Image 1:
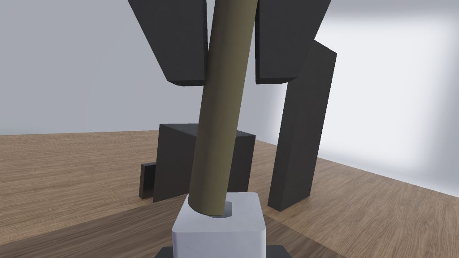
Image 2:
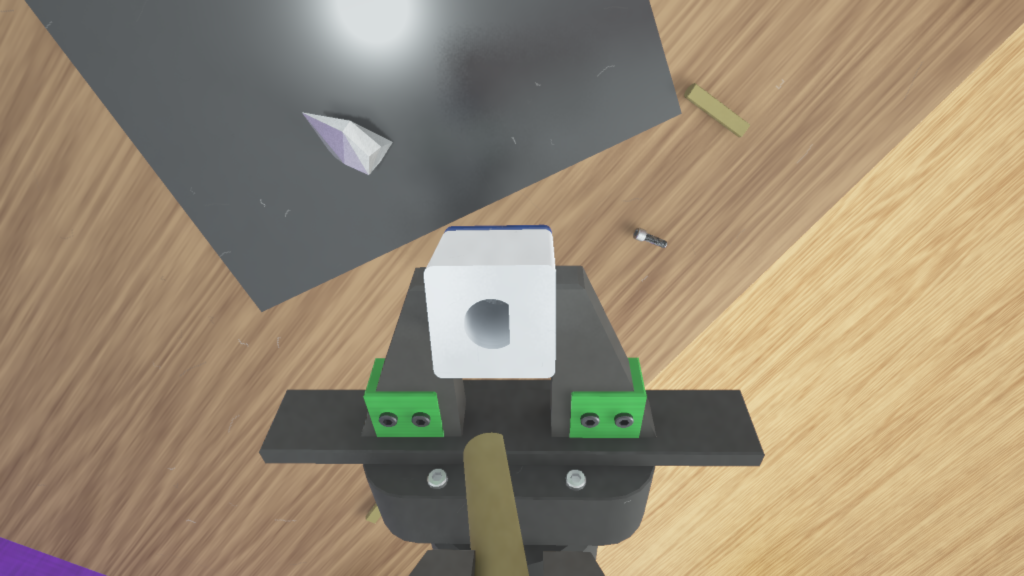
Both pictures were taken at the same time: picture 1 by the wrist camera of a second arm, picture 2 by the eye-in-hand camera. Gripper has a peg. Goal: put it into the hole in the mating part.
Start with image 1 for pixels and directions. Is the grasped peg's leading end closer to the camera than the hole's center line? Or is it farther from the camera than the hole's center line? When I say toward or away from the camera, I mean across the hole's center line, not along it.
closer
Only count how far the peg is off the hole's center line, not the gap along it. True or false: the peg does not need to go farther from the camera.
False
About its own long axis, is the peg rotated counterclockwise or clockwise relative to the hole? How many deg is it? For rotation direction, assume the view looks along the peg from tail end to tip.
0°
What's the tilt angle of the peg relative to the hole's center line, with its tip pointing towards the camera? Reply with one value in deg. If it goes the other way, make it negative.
-1
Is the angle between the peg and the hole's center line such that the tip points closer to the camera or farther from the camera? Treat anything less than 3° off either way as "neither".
neither
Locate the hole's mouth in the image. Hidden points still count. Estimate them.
(220, 208)
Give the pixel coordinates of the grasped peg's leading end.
(210, 205)
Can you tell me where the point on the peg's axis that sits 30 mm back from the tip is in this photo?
(235, 45)
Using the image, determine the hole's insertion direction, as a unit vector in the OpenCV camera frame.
[0.03, 0.99, 0.14]
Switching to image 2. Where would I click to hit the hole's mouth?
(491, 324)
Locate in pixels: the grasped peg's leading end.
(488, 452)
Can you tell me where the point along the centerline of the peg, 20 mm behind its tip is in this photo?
(502, 548)
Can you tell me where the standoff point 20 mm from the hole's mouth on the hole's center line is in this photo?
(481, 389)
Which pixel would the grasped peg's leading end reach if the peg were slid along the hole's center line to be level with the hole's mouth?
(493, 414)
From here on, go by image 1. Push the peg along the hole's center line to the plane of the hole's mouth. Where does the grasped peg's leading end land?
(212, 255)
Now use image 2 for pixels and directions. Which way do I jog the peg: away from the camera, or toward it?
toward
